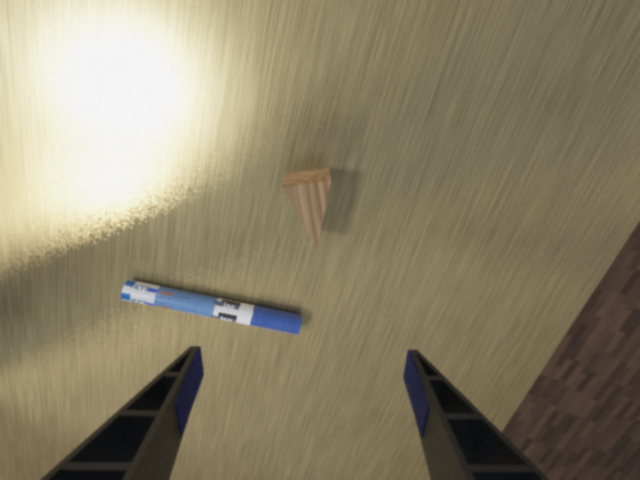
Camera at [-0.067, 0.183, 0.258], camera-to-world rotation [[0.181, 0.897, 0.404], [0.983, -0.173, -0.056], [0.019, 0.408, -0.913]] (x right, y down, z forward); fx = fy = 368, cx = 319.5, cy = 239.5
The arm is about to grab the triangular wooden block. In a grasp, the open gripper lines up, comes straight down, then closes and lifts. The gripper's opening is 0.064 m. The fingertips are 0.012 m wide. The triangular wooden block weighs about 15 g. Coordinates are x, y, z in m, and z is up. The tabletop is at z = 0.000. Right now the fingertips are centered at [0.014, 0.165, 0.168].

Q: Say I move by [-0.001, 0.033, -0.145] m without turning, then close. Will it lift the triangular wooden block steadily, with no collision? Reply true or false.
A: false
